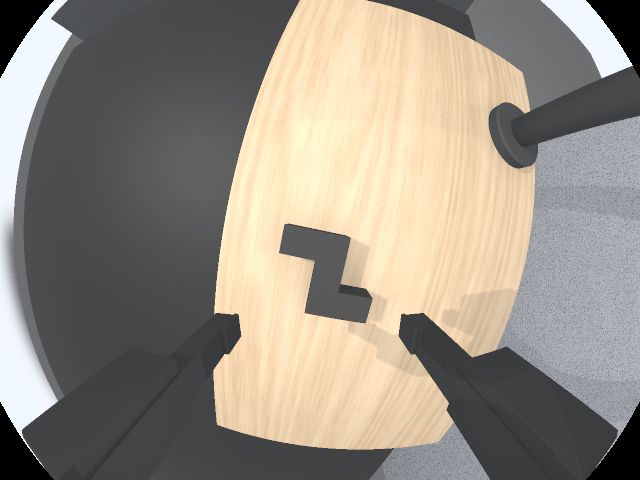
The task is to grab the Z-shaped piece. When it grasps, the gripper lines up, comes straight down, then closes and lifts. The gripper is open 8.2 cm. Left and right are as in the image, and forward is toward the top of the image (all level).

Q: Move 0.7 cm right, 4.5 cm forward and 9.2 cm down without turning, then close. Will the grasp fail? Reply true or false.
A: true
